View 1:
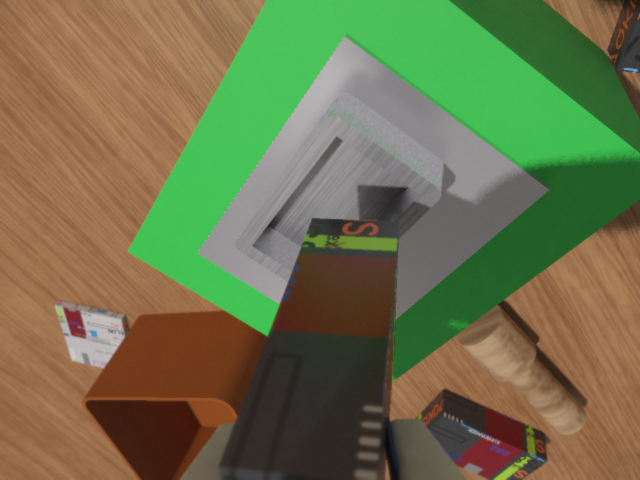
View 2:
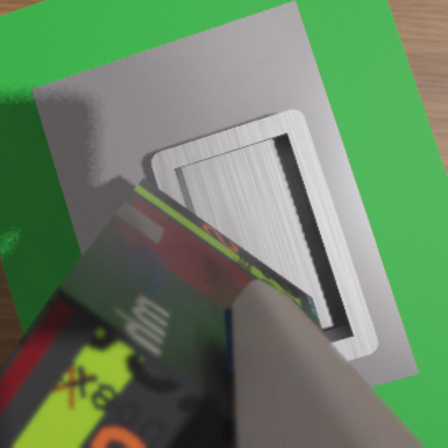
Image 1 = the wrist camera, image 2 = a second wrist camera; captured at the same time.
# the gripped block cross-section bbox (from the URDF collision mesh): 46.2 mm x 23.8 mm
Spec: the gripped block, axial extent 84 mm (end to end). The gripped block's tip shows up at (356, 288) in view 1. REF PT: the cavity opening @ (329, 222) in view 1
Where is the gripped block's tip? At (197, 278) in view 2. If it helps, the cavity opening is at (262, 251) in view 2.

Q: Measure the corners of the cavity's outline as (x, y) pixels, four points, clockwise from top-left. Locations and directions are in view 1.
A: (336, 136), (420, 195), (324, 292), (251, 245)
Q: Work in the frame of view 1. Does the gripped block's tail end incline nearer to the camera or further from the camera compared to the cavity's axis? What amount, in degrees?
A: 8° nearer
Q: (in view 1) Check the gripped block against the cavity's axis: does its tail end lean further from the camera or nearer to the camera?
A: nearer
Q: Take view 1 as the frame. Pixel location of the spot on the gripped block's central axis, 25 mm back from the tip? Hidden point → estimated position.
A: (345, 343)
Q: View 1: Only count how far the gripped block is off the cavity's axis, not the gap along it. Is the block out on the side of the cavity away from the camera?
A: Yes
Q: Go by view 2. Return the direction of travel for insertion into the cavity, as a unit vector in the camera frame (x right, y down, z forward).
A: [0.11, 0.04, 0.99]
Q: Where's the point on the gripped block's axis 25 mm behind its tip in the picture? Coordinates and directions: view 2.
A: (190, 315)
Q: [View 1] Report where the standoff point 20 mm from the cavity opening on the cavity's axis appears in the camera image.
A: (315, 261)
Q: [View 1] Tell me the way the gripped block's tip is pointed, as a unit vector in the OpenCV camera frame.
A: [0.15, -0.49, 0.86]
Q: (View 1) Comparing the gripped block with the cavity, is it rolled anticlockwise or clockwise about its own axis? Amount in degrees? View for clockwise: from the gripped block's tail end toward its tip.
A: 36° anticlockwise
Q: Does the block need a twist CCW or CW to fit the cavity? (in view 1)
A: It needs a 36° twist CW.
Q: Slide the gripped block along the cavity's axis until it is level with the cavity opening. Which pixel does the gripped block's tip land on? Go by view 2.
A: (206, 266)
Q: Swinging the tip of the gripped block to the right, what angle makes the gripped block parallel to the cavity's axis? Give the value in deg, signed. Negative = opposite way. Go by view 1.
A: 2
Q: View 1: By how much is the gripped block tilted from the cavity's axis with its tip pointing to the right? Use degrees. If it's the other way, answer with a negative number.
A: -2
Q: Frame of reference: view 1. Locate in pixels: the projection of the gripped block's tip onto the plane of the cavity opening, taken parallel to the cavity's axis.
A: (366, 247)
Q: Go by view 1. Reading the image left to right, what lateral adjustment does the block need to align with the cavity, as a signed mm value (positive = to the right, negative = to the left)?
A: -13.4 mm
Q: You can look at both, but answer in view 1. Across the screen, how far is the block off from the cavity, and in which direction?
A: 13.4 mm to the right
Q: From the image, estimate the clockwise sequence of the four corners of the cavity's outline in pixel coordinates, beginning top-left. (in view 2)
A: (173, 168), (287, 132), (354, 336), (237, 370)
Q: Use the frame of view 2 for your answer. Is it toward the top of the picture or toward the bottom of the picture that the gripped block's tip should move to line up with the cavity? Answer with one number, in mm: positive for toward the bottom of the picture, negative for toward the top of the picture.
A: -4.0
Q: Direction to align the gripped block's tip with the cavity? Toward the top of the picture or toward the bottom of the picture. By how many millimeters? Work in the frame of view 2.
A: 4.0 mm up
